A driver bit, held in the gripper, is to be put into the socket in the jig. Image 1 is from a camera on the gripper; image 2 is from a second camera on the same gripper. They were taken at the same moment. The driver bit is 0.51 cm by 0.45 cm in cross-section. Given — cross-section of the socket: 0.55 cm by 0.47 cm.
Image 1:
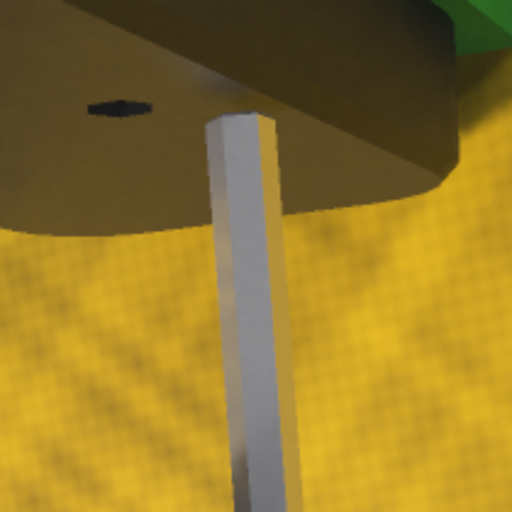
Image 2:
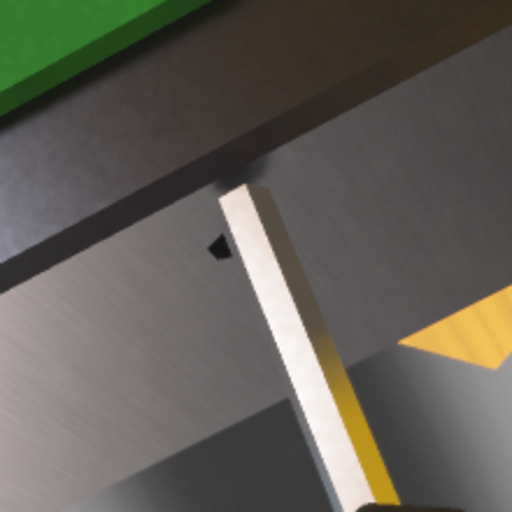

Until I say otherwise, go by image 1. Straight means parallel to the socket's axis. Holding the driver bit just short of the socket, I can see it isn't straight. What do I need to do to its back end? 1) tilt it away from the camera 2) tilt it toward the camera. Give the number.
1

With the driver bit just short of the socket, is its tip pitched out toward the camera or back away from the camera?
Back away from the camera
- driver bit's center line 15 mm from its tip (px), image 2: [302, 348]
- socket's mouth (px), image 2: [235, 242]

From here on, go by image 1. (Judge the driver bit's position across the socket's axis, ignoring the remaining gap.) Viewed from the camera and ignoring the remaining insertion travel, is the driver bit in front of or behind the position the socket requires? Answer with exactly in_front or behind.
in_front

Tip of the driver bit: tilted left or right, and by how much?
Left by 2°

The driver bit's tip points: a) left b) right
a
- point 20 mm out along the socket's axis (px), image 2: [316, 433]
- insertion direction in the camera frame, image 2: [-0.38, -0.88, 0.28]

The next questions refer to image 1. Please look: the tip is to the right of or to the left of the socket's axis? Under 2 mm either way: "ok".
right

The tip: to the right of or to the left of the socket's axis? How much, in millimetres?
right, 8.8 mm
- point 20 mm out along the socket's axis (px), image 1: [133, 381]
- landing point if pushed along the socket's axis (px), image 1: [239, 101]
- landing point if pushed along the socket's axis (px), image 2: [236, 187]
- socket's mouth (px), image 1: [120, 109]
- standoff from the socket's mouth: 1.2 mm
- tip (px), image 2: [241, 199]
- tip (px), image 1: [239, 118]
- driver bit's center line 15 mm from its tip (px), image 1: [255, 322]

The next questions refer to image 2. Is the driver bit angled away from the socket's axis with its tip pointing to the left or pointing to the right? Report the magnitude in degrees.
right, 1 degree

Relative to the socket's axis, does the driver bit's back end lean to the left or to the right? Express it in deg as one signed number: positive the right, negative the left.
-1
